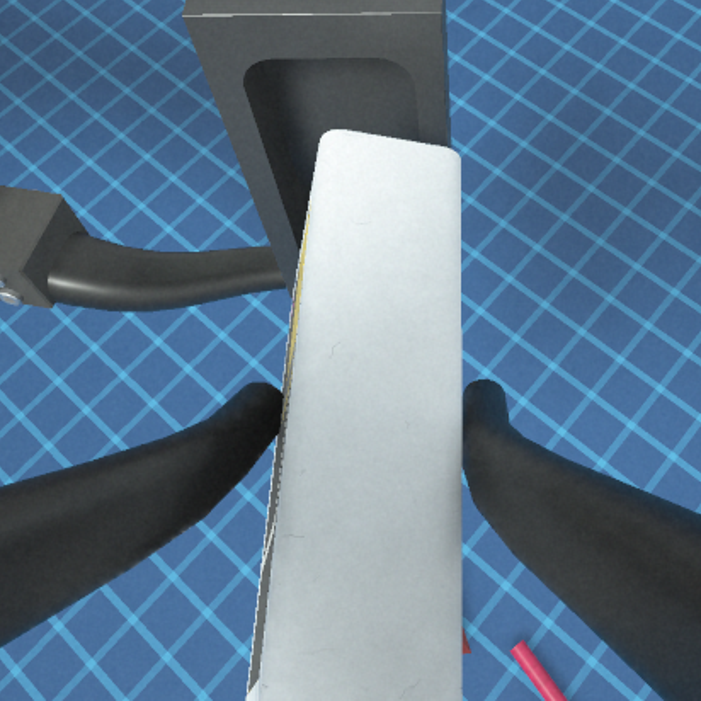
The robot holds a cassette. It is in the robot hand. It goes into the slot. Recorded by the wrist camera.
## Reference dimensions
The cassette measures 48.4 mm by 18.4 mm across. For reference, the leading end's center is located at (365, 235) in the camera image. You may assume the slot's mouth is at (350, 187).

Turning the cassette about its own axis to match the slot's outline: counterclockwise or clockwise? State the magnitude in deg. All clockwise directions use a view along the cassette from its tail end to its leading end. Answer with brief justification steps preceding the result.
Across its leading end, its midline runs from (310, 227) to (419, 242)
Matched to the slot, that would run from (310, 235) to (420, 234)
So it's rolled about 16° clockwise
Final answer: 16° counterclockwise
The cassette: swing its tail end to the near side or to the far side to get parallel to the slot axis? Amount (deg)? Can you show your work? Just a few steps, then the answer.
If it were straight, the cassette would be seen about 55° from end-on
It's seen about 57° from end-on
Its tail end leans 57 - 55 = 2° to the far side, so its leading end points to the near side
Final answer: 2° to the near side
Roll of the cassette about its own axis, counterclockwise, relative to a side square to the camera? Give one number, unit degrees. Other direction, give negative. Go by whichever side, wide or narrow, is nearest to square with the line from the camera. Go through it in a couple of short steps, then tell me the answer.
Across its leading end, its midline runs from (310, 227) to (419, 242)
Square to the camera, that would run from (309, 231) to (420, 239)
So it's rolled about 7° clockwise
Final answer: -7
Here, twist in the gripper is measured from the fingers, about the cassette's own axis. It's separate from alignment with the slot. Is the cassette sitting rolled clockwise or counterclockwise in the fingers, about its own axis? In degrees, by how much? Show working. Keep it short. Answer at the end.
Across its leading end, its midline runs from (310, 227) to (419, 242)
Square in the fingers, that would run from (310, 235) to (420, 234)
So it's rolled about 16° clockwise
Final answer: 16° clockwise
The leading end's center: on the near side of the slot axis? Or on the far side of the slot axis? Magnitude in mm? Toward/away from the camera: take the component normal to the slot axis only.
0.6 mm to the near side
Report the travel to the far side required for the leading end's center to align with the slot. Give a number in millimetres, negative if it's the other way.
0.6
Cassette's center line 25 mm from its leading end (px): (355, 388)
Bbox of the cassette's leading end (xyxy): [296, 126, 457, 311]
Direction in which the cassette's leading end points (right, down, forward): [-0.01, -0.87, 0.49]
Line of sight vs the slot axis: 52°
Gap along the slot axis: 9.4 mm
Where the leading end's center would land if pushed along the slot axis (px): (369, 186)
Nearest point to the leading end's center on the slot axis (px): (346, 235)
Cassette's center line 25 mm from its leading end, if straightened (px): (354, 385)
